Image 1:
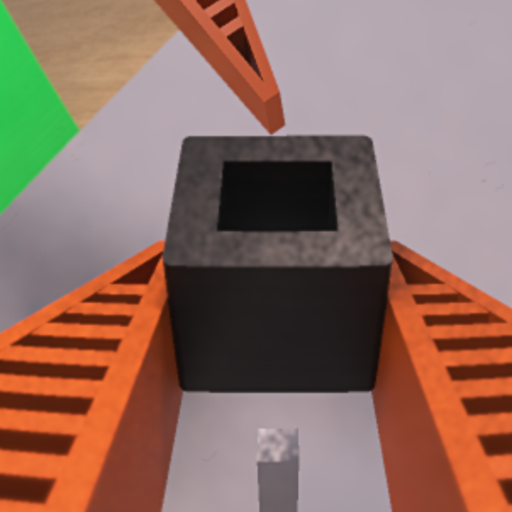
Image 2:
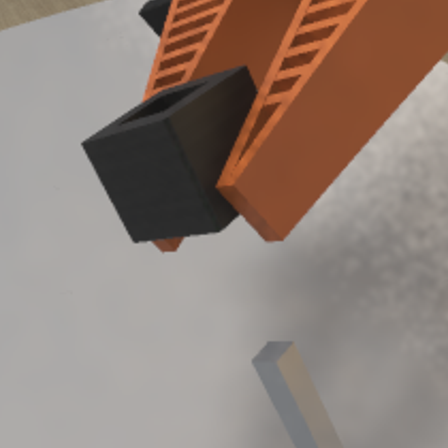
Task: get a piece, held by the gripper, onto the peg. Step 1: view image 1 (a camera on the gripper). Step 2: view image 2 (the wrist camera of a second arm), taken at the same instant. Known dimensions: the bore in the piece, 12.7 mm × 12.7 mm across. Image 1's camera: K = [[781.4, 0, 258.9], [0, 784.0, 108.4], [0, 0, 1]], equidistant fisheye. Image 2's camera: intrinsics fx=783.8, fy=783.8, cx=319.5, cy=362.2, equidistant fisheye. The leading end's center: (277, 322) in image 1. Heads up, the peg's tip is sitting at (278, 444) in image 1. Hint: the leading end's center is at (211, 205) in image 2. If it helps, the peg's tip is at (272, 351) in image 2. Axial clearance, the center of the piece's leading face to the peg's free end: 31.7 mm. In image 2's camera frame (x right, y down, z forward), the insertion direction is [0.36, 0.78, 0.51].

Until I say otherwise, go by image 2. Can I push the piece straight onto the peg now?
Yes. It's lined up and straight, so slide it straight on.
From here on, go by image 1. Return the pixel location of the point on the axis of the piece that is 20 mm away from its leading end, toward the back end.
(277, 200)
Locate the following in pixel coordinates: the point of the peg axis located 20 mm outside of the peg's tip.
(277, 366)
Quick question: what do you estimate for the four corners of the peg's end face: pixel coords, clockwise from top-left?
(257, 428), (298, 428), (299, 461), (257, 461)
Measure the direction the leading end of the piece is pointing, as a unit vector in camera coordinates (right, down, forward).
[0.01, 0.85, 0.53]
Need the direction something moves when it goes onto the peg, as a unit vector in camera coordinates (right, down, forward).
[0.02, 0.85, 0.53]
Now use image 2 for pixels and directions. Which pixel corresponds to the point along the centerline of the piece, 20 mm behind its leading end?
(164, 107)
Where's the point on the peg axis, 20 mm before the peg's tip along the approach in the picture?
(231, 266)
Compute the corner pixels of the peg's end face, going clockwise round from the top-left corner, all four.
(268, 341), (293, 341), (276, 362), (251, 361)
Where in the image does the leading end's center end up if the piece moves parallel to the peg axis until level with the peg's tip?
(278, 344)
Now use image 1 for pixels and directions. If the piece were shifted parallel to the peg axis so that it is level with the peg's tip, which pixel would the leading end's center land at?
(278, 456)
